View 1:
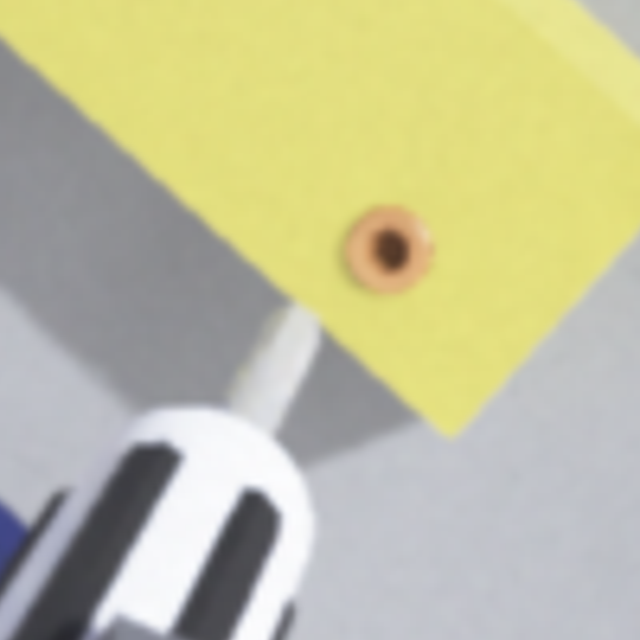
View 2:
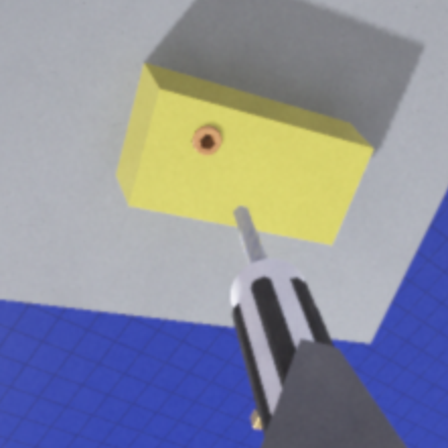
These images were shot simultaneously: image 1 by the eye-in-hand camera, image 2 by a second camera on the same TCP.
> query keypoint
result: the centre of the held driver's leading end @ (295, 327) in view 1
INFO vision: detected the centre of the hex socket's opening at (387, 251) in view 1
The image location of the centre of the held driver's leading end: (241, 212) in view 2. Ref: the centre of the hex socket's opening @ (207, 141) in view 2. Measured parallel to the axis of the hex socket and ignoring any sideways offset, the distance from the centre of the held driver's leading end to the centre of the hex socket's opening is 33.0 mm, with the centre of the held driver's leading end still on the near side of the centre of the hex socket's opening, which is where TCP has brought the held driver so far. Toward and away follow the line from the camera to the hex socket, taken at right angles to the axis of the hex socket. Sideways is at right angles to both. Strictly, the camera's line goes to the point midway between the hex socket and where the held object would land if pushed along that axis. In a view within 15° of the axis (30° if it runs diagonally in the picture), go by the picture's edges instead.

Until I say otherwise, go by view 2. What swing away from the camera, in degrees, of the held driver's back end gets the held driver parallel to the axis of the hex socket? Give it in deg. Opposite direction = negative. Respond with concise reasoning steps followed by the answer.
Leading end at (241, 212)
50 mm back along its center line: (284, 336)
If it were straight, that would be at (321, 345)
The difference has a component of 25.4 px closer to the camera
At about 4.09 px/mm, that's 25.4 / 4.09 = 6.2 mm
Its back end leans asin(6.2 / 50) = 7° that way, so its leading end points farther from the camera
Answer: 7
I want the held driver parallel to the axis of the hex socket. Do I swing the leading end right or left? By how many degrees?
6° left
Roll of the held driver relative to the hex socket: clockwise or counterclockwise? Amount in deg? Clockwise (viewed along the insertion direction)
Hard to tell from this view: probably between 8° clockwise and 24° counterclockwise. I'd look again from closer, or from another side.
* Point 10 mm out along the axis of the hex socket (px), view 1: (355, 276)
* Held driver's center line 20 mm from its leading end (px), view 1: (241, 429)
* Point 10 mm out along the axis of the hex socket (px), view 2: (218, 159)
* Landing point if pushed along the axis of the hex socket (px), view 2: (202, 149)
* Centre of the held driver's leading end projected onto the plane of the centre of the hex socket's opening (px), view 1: (409, 238)
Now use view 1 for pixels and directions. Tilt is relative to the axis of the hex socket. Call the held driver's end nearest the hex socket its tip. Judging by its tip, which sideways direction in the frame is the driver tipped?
Left
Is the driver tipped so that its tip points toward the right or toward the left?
Its tip points toward the left.
